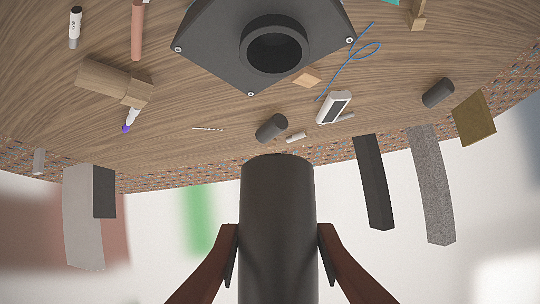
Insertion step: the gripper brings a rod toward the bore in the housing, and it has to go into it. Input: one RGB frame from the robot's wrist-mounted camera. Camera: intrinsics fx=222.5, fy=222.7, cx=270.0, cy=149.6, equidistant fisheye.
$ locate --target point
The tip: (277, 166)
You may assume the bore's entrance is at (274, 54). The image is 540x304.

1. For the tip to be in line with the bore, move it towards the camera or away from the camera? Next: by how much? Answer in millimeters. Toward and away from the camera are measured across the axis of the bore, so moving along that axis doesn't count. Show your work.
Tip at (277, 166), bore at (274, 54)
Gap along the axis ≈ 66.1 mm
Pushed straight in, it lands at (274, 61)
Its miss has a component of 6.8 px away from the camera
Scale that way ≈ 1.23 px/mm
Offset = 6.8 / 1.23 = 5.5 mm
=> 5.5 mm towards
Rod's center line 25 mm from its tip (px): (277, 222)
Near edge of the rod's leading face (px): (276, 153)
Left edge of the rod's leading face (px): (246, 166)
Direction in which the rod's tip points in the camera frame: [0.00, -0.90, 0.43]
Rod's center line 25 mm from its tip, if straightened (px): (278, 222)
